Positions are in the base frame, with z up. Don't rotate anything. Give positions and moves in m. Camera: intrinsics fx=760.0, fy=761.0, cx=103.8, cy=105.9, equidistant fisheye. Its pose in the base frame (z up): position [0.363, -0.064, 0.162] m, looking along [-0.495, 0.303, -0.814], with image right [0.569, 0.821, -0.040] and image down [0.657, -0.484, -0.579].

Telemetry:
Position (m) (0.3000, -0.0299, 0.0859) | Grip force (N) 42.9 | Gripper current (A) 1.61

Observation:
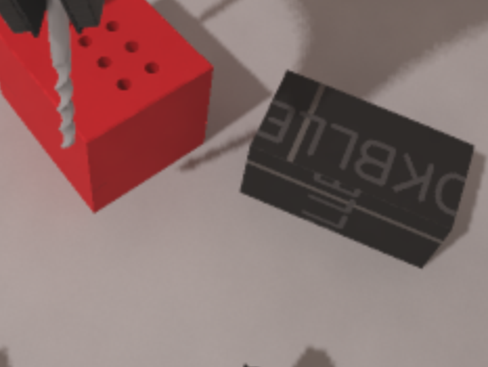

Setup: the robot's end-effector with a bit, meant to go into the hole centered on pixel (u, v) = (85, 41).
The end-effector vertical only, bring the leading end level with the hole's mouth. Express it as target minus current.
(0.0000, 0.0000, -0.0089)

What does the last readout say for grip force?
42.9 N

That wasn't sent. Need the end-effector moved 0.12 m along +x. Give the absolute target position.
(0.4200, -0.0299, 0.0859)
